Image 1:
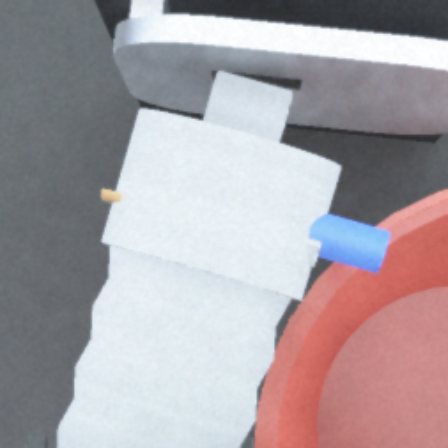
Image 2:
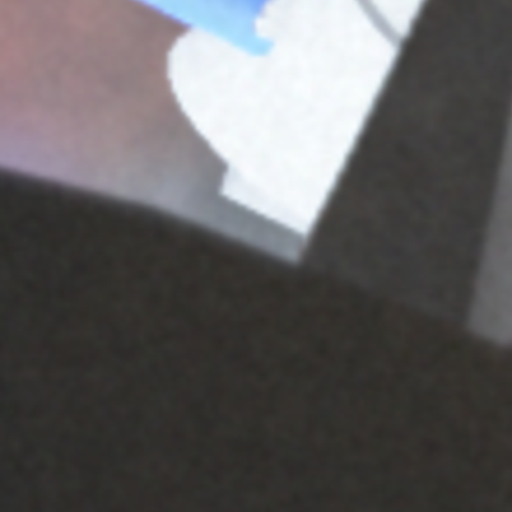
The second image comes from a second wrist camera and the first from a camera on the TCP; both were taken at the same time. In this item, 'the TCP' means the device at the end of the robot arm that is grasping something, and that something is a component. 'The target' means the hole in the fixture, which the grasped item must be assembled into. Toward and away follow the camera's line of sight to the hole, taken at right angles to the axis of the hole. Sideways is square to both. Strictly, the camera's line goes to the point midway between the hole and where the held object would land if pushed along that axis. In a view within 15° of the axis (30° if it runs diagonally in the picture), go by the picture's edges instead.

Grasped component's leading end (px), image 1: (255, 84)
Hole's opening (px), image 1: (256, 80)
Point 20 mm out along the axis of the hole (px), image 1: (233, 273)
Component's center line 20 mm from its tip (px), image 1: (199, 276)
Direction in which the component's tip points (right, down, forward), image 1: [0.28, -0.96, -0.08]
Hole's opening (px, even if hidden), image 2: (306, 120)
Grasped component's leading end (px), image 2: (296, 187)
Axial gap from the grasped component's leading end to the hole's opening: 0.13 cm
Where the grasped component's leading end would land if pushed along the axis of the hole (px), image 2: (286, 198)
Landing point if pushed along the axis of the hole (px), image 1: (257, 72)
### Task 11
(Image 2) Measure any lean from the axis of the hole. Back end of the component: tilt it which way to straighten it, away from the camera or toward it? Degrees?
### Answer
Toward the camera, 4°
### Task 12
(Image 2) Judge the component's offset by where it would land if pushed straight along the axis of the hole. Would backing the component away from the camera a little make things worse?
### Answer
No
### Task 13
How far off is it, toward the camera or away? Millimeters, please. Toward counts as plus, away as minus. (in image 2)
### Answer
+3.9 mm
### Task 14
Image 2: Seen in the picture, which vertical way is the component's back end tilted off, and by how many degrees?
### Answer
Down, 9°
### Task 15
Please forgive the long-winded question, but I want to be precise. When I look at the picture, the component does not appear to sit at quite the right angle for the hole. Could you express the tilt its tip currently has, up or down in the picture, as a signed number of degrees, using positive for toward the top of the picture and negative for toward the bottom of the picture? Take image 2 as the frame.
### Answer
+9°
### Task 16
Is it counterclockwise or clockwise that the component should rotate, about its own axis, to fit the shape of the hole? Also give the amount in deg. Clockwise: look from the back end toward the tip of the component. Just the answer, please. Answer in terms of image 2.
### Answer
0 degrees
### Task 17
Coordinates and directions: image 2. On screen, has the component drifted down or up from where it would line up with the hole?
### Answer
Down
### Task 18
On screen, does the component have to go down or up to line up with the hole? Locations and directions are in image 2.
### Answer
Up
